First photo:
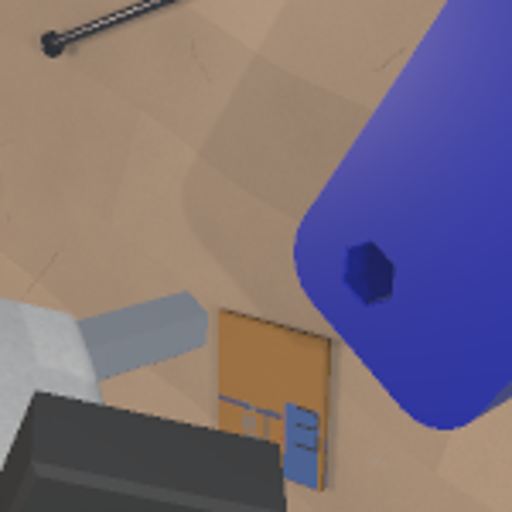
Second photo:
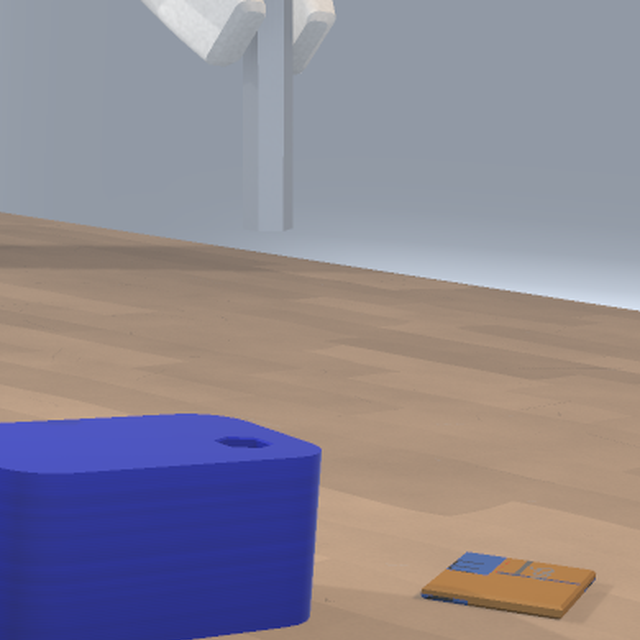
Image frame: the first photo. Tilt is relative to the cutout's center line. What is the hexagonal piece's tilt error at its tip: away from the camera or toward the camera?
The tip is off by 4.0° away from the camera.
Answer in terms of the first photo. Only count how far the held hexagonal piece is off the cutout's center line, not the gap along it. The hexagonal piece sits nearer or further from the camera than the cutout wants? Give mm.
Further, 1.5 mm.
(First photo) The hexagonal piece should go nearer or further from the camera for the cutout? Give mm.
Nearer, 1.5 mm.
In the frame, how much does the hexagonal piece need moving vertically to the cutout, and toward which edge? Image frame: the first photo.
2.4 mm, toward the bottom edge
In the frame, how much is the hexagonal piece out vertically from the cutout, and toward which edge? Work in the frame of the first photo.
2.4 mm, toward the top edge
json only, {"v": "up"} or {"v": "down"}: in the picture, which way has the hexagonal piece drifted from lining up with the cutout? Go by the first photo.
{"v": "up"}
